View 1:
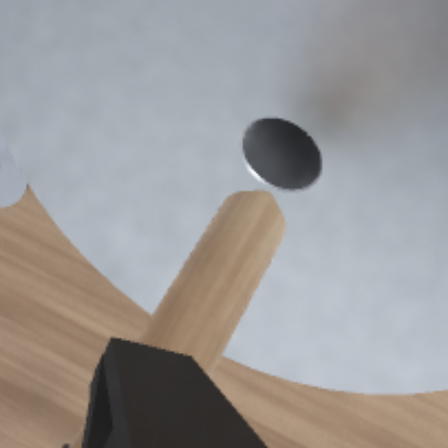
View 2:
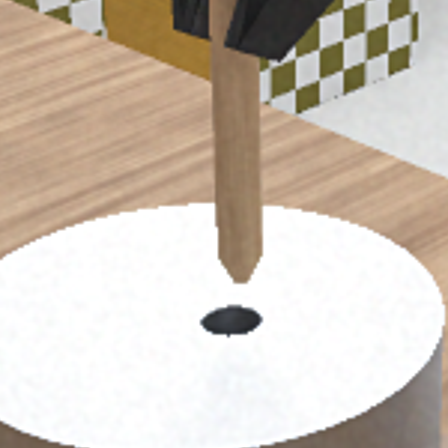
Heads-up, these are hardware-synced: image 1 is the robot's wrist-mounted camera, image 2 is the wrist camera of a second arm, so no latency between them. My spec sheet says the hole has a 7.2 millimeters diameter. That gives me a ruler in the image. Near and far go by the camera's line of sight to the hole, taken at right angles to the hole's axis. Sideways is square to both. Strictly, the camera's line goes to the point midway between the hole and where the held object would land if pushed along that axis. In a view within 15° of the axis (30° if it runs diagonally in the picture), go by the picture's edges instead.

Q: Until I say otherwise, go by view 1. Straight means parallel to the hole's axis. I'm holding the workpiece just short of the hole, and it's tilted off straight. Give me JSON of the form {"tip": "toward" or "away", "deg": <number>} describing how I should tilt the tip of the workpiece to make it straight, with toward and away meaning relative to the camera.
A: {"tip": "toward", "deg": 7}
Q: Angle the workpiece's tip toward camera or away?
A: toward
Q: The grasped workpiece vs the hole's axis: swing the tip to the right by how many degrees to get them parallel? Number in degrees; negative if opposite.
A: 3
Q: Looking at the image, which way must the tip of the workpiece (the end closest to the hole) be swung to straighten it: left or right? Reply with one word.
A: right
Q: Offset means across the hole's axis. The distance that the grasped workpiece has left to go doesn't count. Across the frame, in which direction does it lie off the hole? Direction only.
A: right
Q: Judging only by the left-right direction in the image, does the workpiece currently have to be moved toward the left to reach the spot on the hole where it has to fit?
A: Yes
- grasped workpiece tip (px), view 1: (264, 200)
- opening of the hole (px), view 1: (280, 155)
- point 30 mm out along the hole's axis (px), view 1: (116, 385)
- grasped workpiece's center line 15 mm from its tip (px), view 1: (205, 302)
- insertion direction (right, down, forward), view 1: [0.48, -0.43, 0.76]
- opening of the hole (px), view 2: (231, 320)
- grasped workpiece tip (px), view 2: (241, 281)
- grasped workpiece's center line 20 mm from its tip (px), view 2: (236, 122)
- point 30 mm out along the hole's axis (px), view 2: (228, 94)
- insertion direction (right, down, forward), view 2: [-0.06, 0.94, 0.33]
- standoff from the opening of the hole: 5.3 mm
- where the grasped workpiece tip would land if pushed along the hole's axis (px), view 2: (241, 320)
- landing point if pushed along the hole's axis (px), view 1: (287, 166)
